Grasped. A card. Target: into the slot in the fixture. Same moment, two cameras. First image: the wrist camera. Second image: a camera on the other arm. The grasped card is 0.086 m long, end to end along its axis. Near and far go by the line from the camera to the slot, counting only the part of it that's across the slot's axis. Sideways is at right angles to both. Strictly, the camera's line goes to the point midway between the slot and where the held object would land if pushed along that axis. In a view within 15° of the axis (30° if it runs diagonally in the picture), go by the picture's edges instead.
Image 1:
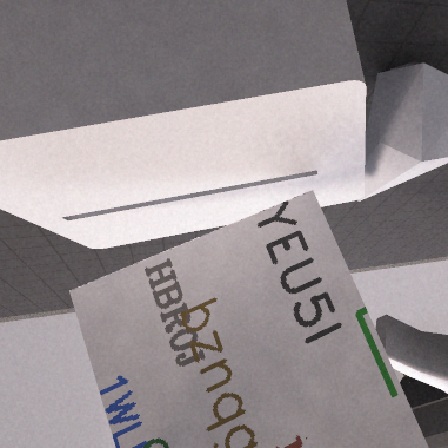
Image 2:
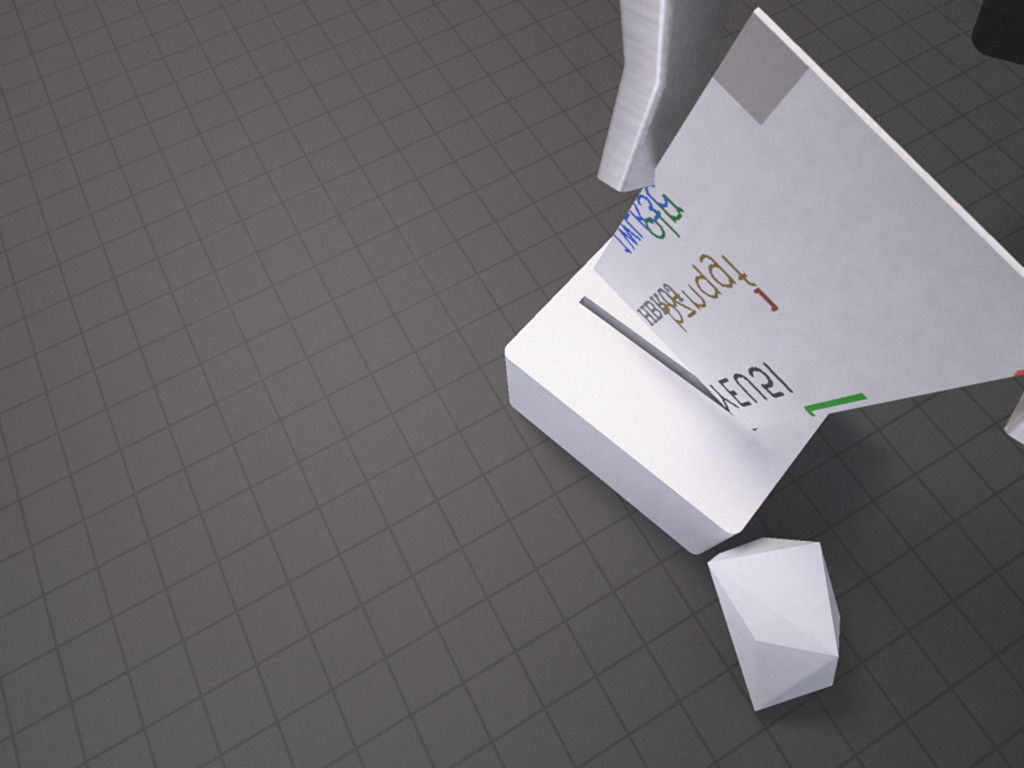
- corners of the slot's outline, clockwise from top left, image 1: (61, 217), (316, 170), (317, 174), (68, 220)
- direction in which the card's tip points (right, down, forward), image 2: [-0.09, 0.16, 0.98]
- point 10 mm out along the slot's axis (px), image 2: (673, 343)
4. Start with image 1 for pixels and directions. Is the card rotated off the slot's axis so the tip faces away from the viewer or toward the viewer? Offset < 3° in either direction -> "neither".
neither
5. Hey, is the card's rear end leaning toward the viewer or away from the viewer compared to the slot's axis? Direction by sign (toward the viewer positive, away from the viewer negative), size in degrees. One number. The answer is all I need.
-1
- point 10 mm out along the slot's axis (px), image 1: (196, 238)
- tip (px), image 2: (670, 347)
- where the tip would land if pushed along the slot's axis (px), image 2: (663, 363)
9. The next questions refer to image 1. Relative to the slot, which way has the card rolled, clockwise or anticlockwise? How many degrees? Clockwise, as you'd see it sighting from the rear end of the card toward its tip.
clockwise, 5°
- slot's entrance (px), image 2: (665, 360)
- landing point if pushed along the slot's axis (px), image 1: (195, 197)
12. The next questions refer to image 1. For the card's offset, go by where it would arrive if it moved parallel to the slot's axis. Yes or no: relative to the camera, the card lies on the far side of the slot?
Yes
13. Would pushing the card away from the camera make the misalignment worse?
Yes
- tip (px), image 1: (198, 237)
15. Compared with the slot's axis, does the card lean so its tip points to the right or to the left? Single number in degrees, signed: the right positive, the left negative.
-15
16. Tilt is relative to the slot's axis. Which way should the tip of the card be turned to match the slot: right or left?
Right
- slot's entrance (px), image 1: (193, 195)
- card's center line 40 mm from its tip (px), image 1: (267, 421)
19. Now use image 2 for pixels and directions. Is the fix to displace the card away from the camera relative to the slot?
Yes
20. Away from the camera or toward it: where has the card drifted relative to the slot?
Toward it
